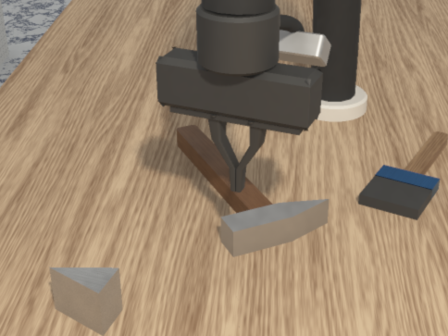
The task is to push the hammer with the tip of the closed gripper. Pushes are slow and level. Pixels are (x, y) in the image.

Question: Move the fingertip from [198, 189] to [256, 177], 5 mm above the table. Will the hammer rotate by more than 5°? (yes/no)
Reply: yes
